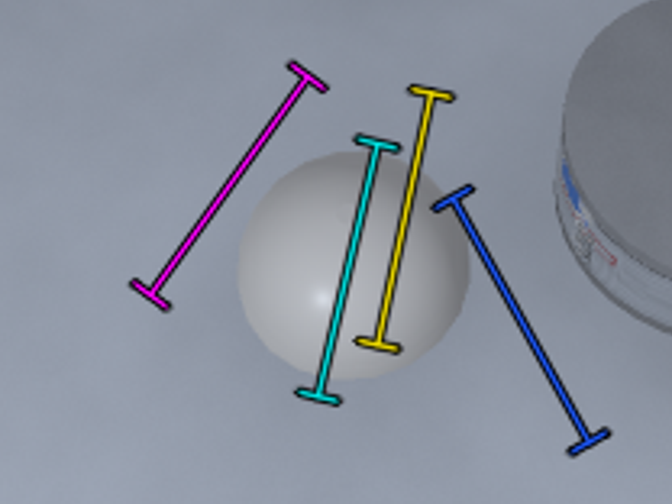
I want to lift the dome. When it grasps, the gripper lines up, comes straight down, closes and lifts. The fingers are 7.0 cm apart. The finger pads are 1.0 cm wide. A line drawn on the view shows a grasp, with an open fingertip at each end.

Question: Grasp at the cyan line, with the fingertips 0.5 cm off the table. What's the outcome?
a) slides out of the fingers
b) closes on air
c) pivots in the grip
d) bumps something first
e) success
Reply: e
